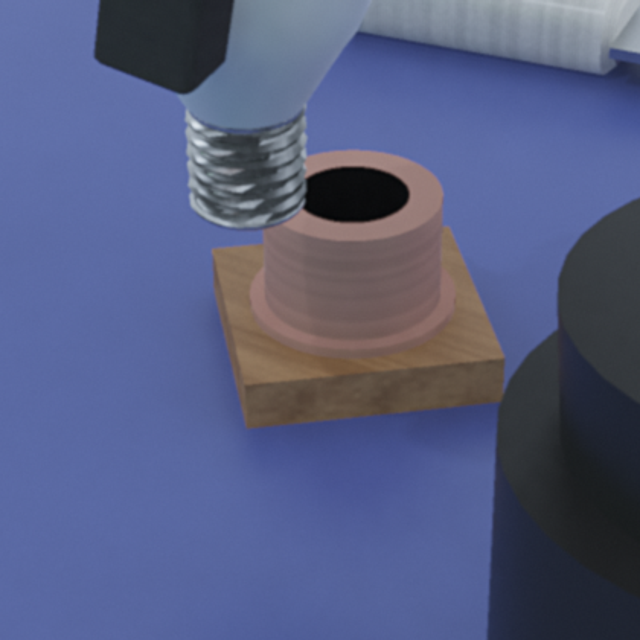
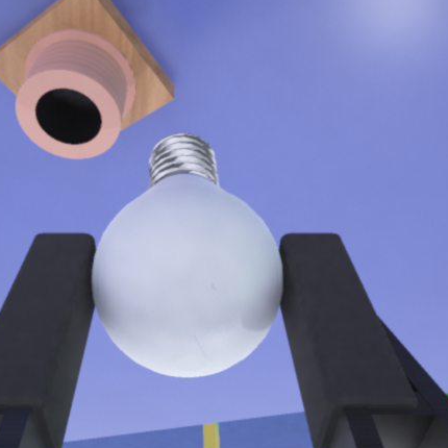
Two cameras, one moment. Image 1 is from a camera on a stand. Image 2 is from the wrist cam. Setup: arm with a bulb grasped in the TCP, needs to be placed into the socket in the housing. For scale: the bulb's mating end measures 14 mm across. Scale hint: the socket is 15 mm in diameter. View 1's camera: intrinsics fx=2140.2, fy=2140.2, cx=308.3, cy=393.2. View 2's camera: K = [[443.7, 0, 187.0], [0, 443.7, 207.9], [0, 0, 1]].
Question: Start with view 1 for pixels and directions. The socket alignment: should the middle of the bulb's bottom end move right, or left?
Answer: right
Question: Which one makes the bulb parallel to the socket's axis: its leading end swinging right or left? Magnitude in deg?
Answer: 1 degree right
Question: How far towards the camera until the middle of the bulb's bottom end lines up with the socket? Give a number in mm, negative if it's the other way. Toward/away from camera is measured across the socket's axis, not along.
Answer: -23
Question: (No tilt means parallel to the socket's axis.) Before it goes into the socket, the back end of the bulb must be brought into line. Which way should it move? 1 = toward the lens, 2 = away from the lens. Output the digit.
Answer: 2
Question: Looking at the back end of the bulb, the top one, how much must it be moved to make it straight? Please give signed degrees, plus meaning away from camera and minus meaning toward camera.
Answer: +3°
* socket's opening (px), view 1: (352, 194)
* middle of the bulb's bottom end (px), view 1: (247, 201)
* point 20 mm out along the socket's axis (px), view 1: (352, 53)
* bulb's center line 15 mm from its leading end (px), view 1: (245, 89)
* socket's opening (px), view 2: (68, 117)
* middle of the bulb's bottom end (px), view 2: (182, 158)
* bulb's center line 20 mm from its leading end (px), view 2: (185, 225)
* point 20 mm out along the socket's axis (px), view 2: (48, 174)
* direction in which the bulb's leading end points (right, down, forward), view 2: [-0.03, -0.68, 0.74]
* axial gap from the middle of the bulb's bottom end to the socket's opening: 12 mm
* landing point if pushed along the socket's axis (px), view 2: (183, 126)
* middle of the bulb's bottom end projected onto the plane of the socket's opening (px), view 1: (250, 289)
